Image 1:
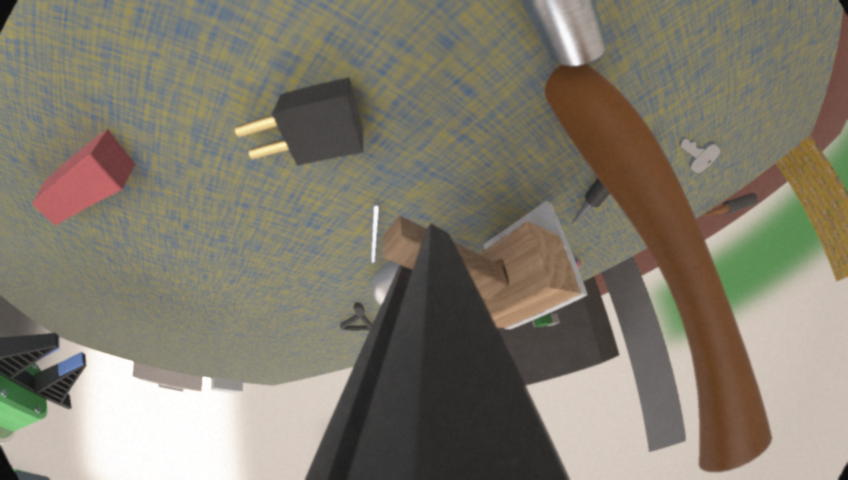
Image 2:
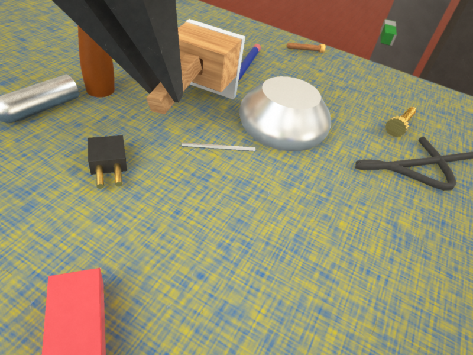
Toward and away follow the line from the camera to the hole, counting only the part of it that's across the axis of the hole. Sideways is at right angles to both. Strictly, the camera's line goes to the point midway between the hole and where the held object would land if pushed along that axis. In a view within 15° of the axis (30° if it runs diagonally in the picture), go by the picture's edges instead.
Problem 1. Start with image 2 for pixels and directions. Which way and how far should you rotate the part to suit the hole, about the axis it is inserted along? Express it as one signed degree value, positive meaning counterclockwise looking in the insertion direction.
-12°

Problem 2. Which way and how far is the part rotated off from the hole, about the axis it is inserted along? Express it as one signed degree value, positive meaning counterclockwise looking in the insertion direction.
+12°

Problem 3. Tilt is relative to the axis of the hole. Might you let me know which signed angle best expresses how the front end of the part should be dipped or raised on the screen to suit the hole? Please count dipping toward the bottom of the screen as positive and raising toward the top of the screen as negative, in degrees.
+7°

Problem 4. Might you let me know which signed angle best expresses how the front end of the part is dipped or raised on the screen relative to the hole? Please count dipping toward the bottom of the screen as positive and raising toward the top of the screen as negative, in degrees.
-7°

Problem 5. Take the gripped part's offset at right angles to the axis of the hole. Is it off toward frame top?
Yes

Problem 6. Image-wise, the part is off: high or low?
High

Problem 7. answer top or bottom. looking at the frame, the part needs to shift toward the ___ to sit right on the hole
bottom

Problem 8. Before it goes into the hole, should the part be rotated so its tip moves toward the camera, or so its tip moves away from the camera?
It should be rotated so its tip moves away from the camera.

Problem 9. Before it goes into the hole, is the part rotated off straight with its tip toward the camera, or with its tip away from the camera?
It's rotated with its tip toward the camera.

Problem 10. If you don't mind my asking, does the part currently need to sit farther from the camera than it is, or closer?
farther

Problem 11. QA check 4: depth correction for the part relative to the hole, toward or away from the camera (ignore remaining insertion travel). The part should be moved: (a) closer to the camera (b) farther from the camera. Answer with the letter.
b

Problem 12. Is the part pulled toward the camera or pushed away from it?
pulled
